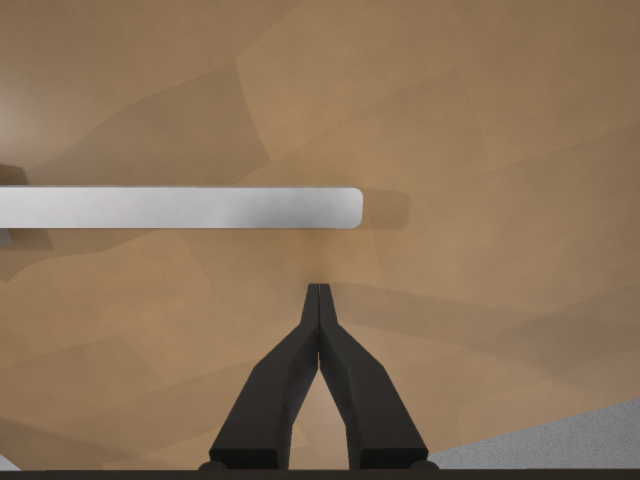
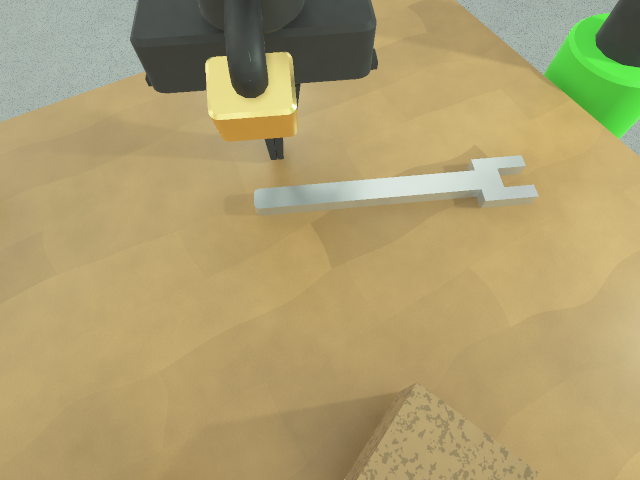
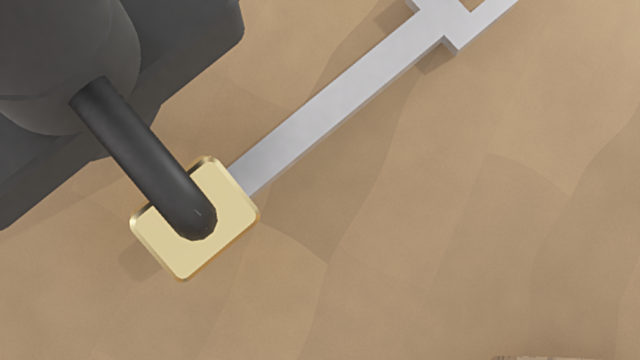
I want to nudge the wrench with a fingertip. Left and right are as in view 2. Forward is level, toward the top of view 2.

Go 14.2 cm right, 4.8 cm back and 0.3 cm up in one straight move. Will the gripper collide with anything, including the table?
Yes
